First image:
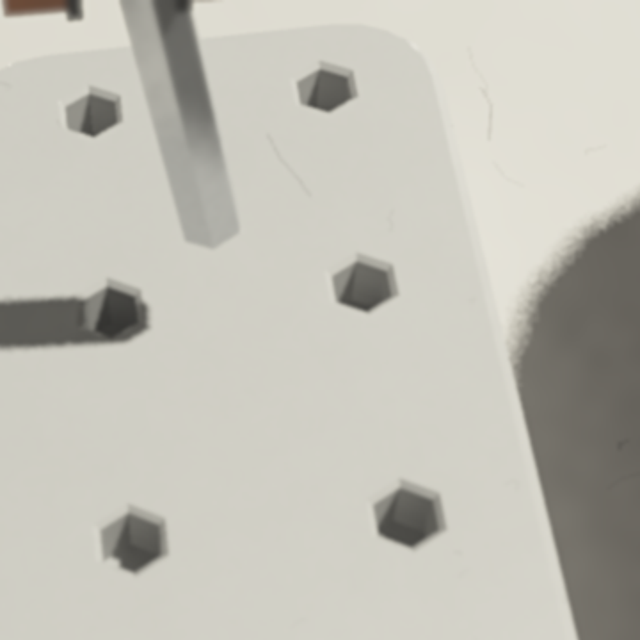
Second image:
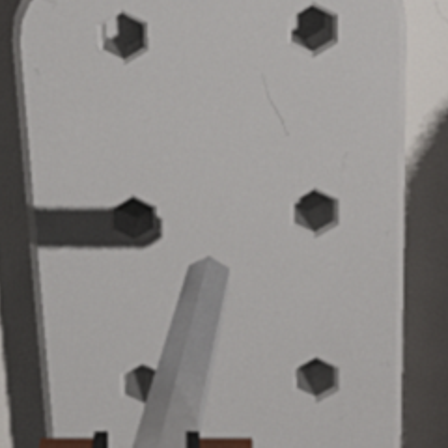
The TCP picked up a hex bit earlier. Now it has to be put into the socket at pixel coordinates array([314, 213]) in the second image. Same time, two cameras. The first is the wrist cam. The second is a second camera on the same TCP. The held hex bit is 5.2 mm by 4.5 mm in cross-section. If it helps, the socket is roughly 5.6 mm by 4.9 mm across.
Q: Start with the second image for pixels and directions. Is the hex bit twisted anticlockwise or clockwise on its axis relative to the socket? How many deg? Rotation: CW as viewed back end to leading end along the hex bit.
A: Clockwise, 2°
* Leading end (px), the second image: (209, 276)
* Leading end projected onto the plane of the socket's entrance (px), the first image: (211, 310)
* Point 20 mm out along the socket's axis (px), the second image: (345, 304)
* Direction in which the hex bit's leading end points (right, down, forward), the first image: [0.25, 0.48, 0.84]
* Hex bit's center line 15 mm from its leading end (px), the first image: (179, 94)
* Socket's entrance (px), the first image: (361, 283)
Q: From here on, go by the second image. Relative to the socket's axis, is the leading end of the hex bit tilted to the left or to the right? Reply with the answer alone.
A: Right
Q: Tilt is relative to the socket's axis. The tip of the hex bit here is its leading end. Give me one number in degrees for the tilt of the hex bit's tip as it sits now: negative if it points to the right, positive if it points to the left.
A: -9°
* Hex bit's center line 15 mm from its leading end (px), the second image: (188, 356)
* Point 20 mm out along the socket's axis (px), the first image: (385, 122)
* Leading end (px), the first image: (212, 226)
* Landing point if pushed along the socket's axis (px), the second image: (206, 227)
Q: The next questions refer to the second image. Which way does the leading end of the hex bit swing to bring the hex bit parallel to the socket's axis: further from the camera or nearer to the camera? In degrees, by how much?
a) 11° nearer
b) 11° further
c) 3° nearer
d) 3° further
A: c
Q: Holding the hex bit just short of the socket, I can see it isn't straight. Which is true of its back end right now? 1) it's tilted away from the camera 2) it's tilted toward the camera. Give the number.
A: 2
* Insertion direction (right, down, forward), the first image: [0.09, 0.48, 0.87]
